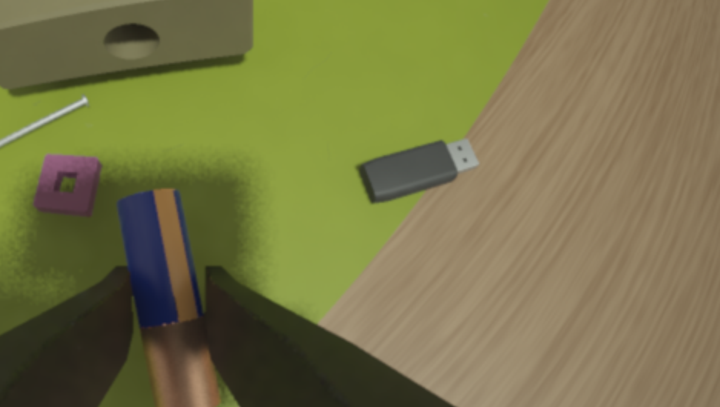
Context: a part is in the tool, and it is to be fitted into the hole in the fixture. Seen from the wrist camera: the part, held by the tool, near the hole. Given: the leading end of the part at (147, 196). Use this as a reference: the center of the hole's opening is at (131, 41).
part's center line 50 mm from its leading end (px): (177, 349)
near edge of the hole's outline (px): (130, 23)
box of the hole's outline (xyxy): [103, 23, 159, 58]
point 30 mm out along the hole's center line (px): (134, 107)
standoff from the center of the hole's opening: 62 mm
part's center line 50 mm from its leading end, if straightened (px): (157, 352)
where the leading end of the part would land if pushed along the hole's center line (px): (140, 47)
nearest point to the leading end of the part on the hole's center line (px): (137, 193)
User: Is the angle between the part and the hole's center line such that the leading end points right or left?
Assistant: left
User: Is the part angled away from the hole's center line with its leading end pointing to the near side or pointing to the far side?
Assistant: near side
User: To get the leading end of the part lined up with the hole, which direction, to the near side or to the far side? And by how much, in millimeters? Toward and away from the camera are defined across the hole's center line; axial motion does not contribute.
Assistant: near side, 3 mm
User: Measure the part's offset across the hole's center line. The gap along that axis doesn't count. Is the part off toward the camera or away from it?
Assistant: away
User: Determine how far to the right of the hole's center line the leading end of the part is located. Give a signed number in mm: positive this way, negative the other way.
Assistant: +3
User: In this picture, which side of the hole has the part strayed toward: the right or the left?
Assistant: It has strayed toward the right.
